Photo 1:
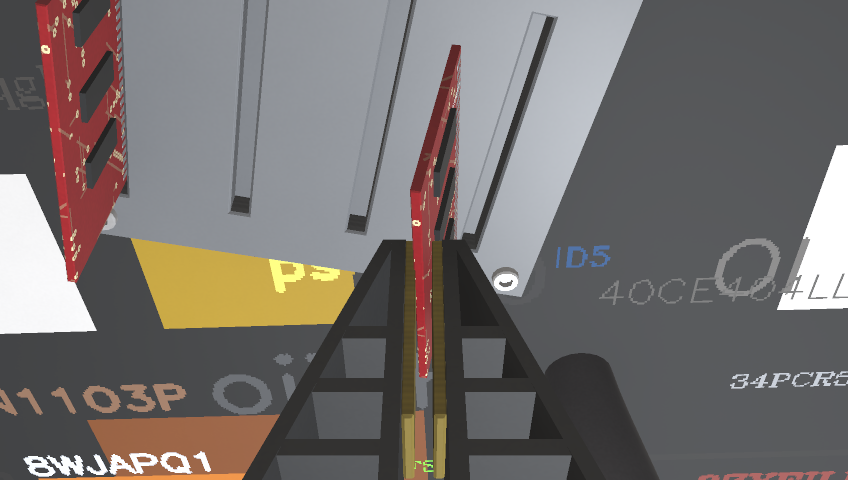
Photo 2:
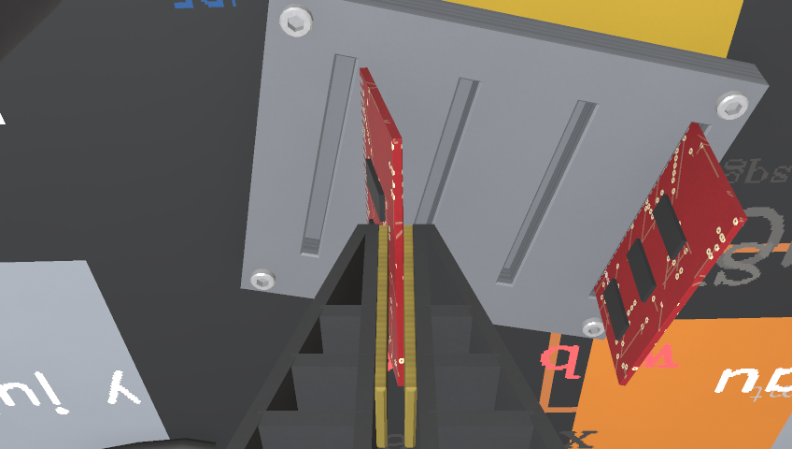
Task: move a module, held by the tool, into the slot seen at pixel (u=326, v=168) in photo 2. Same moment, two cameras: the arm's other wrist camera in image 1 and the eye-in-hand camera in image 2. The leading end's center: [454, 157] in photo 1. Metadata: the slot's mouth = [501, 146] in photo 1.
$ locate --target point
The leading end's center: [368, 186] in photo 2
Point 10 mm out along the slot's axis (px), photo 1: [505, 175]
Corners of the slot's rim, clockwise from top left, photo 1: [533, 14], [554, 18], [475, 251], [459, 248]
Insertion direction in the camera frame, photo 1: [0.00, -0.65, 0.76]
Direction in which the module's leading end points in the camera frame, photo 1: [0.20, -0.77, 0.61]
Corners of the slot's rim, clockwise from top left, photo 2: [336, 56], [356, 59], [317, 256], [302, 253]
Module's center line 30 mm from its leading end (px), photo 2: [395, 264]
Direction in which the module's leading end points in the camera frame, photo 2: [-0.20, -0.52, 0.83]
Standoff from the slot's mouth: 5 mm
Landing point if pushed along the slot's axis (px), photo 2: [369, 171]
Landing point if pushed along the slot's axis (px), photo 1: [453, 142]
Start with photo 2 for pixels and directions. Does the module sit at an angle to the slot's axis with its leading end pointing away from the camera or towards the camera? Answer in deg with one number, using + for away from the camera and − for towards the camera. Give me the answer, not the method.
12
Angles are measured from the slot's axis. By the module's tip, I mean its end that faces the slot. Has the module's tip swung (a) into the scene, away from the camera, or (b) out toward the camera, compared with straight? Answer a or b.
a
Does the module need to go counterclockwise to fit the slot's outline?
No
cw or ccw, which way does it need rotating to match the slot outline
cw
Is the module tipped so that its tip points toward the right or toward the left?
Its tip points toward the left.
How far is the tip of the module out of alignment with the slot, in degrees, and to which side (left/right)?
10 degrees, left
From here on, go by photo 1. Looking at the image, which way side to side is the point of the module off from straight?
Right
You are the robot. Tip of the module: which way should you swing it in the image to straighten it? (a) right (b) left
b
